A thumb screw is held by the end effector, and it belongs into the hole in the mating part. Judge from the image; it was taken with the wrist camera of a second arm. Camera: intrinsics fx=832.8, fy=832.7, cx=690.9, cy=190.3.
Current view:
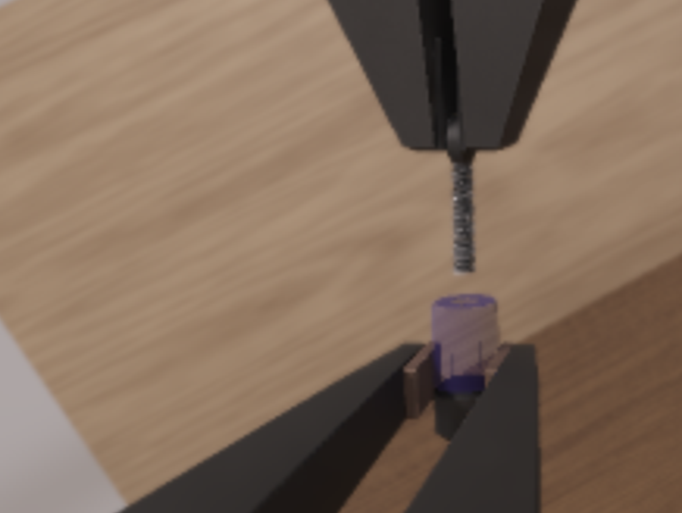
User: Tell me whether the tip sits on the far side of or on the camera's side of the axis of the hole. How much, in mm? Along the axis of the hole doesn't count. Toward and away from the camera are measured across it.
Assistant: Hard to tell from this view: somewhere between 4.0 mm to the camera's side and 6.0 mm to the far side. A closer look or another angle would help.
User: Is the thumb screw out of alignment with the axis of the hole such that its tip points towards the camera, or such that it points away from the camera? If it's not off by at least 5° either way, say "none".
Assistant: none
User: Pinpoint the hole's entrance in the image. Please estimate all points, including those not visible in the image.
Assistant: (465, 301)
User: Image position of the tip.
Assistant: (464, 271)
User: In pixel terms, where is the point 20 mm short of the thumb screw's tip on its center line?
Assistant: (462, 157)
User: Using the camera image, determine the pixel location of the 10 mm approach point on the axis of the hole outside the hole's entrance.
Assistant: (464, 244)
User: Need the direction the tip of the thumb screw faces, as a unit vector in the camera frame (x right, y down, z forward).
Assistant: [-0.01, 0.99, 0.11]
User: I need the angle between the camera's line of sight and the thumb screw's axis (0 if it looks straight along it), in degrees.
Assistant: 79°
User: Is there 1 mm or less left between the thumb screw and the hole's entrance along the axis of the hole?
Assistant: no
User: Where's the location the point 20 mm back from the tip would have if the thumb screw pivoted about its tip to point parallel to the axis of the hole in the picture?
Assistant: (462, 157)
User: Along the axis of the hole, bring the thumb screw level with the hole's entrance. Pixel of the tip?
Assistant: (465, 301)
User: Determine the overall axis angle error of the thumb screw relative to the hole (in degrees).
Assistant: 0°
